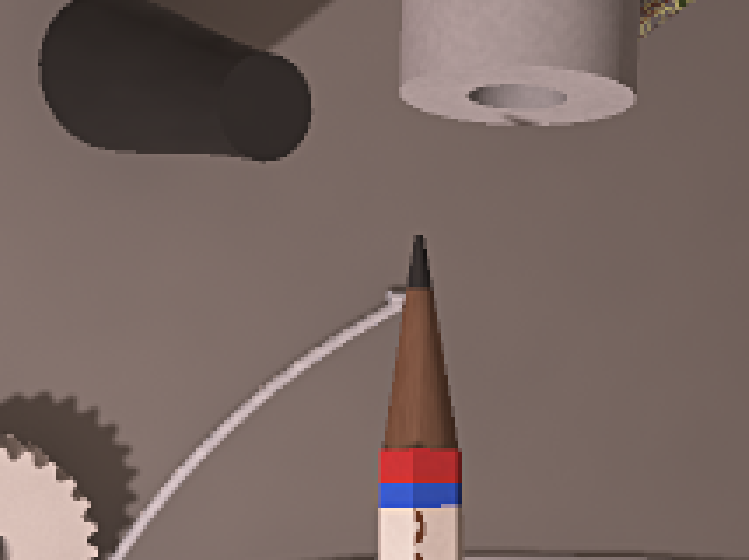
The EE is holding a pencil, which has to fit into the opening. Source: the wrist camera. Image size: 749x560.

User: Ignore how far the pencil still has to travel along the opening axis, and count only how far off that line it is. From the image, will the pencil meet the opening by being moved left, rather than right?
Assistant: No

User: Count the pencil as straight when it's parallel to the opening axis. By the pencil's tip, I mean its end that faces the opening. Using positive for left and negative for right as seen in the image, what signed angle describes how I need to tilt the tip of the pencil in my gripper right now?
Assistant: -2.4°

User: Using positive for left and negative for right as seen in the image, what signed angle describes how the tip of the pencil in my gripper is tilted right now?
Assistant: 2.4°

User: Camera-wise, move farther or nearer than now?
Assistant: Farther

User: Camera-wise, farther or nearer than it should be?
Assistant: Nearer

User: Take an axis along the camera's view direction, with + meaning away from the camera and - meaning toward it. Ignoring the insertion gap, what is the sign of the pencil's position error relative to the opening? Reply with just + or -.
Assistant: -
